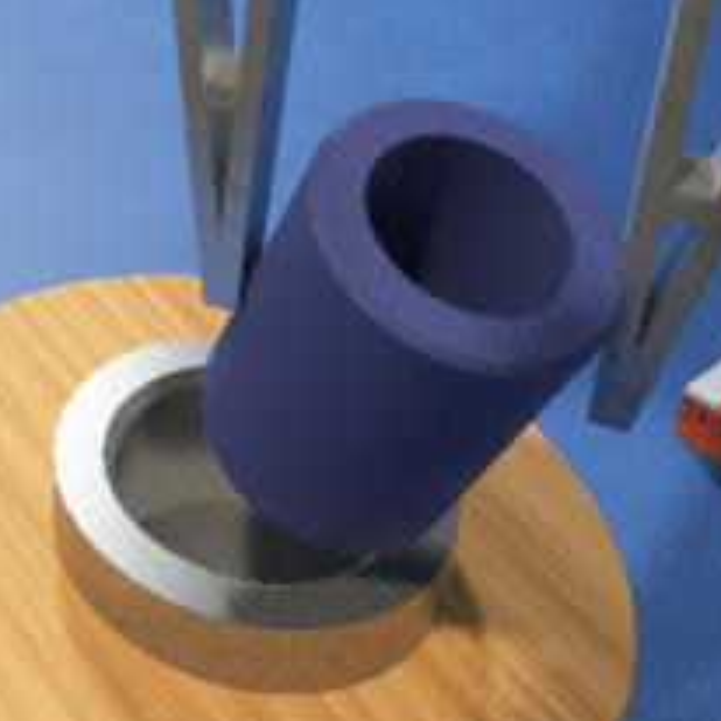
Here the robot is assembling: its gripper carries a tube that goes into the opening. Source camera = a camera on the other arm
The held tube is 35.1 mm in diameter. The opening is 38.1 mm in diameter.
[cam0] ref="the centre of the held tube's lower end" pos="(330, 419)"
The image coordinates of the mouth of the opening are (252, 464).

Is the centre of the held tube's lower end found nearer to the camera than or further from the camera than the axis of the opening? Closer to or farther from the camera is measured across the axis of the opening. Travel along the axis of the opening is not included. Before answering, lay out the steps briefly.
Leading end at (330, 419), opening at (252, 464)
Gap along the axis ≈ 12.7 mm
Pushed straight in, it lands at (320, 492)
Its miss has a component of 12.8 px nearer to the camera
Scale that way ≈ 5.14 px/mm
Offset = 12.8 / 5.14 = 2.5 mm
Final answer: Nearer

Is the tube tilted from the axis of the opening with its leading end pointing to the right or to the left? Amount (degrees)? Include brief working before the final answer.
Leading end at (330, 419)
30 mm back along its center line: (407, 309)
If it were straight, that would be at (355, 232)
The difference has a component of 58.1 px to the right
At about 8.66 px/mm, that's 58.1 / 8.66 = 6.7 mm
Its top leans asin(6.7 / 30) = 13° that way, so its leading end points to the left
Final answer: Left, 13 degrees

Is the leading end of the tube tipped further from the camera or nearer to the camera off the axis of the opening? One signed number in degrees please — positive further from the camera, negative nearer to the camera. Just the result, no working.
21

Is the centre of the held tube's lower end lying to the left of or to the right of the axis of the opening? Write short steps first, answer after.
Leading end at (330, 419), opening at (252, 464)
Gap along the axis ≈ 12.7 mm
Pushed straight in, it lands at (320, 492)
Its miss has a component of 71.3 px to the right
Scale that way ≈ 7.52 px/mm
Offset = 71.3 / 7.52 = 9.5 mm
Final answer: Right
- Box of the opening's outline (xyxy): [116, 373, 392, 573]
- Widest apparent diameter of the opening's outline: 282 px
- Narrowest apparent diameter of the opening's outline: 191 px
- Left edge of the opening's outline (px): (118, 435)
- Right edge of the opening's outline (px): (392, 495)
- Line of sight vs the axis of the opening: 47 degrees
